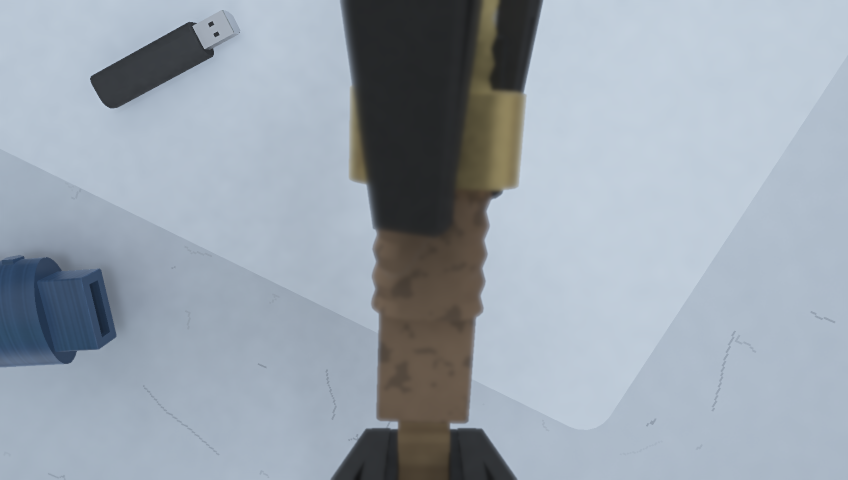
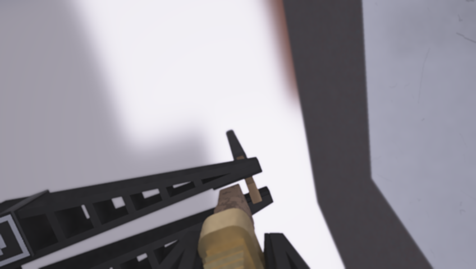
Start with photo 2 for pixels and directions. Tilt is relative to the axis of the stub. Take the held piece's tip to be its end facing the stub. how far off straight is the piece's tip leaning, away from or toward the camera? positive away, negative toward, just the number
-3°

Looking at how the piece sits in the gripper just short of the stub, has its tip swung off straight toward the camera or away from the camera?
Its tip has swung 3° toward the camera.

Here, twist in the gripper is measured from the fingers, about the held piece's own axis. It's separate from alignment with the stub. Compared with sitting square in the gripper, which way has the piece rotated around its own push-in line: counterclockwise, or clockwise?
It has rotated counterclockwise, by 22 degrees.

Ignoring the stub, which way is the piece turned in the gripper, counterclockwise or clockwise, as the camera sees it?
It's turned counterclockwise in the gripper.

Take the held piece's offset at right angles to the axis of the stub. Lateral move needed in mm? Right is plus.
7.1 mm

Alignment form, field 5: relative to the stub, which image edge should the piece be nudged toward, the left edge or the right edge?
Right edge

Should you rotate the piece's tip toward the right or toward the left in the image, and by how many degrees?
Toward the left, 5°
